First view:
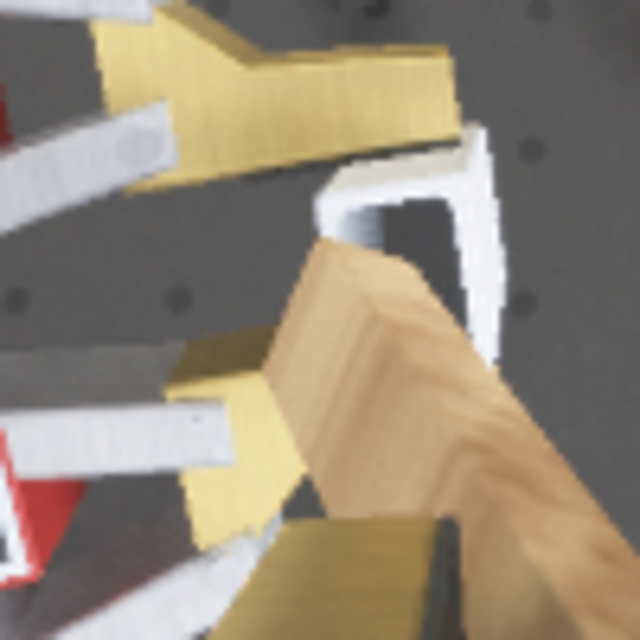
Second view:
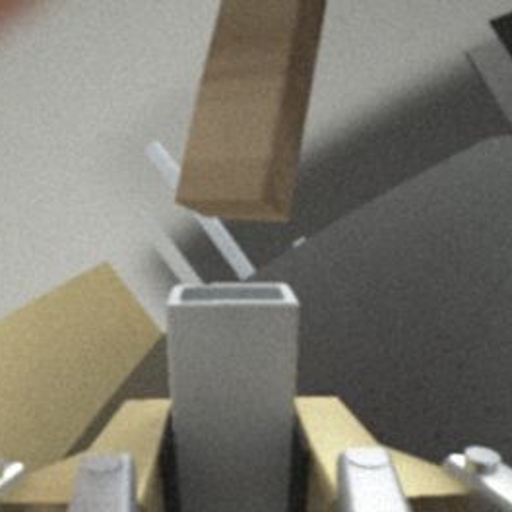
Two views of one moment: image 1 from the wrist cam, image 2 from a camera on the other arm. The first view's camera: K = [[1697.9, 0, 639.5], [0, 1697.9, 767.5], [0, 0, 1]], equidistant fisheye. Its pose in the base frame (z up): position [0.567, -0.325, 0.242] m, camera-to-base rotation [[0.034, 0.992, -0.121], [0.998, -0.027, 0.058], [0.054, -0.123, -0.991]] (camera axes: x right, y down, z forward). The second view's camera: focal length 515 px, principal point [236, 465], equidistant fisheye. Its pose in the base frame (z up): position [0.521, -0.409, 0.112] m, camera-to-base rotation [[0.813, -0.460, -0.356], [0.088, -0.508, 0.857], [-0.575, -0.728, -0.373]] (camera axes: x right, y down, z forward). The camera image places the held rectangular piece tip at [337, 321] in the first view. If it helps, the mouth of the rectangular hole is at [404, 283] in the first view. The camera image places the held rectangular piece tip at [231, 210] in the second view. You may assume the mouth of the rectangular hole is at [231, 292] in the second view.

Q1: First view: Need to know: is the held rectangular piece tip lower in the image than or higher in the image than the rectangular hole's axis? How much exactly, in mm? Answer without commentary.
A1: Lower, 0.4 mm
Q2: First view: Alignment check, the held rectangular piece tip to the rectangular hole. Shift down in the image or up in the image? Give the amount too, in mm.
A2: Up, 0.4 mm
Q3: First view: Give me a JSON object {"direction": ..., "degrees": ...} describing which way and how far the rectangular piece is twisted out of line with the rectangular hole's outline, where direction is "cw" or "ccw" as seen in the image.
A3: {"direction": "cw", "degrees": 32}
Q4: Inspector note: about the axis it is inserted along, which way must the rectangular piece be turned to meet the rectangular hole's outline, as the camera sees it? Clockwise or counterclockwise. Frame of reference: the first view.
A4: counterclockwise
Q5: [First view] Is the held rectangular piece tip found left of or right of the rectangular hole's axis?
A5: Left
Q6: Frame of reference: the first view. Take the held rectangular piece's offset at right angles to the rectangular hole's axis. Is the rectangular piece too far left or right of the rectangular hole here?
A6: left
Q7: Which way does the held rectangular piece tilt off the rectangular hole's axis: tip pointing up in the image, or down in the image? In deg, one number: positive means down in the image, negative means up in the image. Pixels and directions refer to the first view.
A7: -9
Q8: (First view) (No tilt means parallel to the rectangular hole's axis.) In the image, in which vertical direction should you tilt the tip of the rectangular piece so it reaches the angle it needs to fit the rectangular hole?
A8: Down
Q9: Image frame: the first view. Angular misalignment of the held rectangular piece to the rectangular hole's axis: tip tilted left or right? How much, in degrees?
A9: Left, 18 deg
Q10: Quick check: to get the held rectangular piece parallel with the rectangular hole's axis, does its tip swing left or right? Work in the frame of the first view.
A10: Right
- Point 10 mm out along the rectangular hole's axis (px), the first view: [395, 307]
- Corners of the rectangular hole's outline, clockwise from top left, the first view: [333, 210], [451, 192], [475, 355], [360, 371]
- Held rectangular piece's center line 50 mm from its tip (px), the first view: [526, 630]
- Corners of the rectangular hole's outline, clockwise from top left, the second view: [182, 286], [279, 285], [287, 300], [177, 302]
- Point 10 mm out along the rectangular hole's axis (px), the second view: [231, 224]
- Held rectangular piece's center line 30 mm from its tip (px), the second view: [268, 27]
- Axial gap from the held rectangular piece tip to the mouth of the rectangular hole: 12.3 mm
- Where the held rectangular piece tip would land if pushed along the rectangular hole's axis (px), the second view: [231, 299]
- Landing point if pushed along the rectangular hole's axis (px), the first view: [353, 290]
